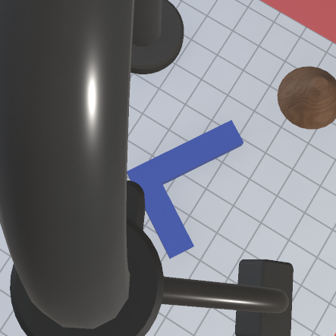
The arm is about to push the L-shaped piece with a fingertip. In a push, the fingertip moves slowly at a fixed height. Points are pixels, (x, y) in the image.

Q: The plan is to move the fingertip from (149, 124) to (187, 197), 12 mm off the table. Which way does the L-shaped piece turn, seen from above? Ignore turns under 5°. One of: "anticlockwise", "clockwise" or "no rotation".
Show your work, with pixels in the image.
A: In the image, it goes mostly down.
The center of mass is at (178, 181).
The push's line passes through the center of mass.
Pushing down, through the center of mass, slides it with almost no turn.
Answer: no rotation
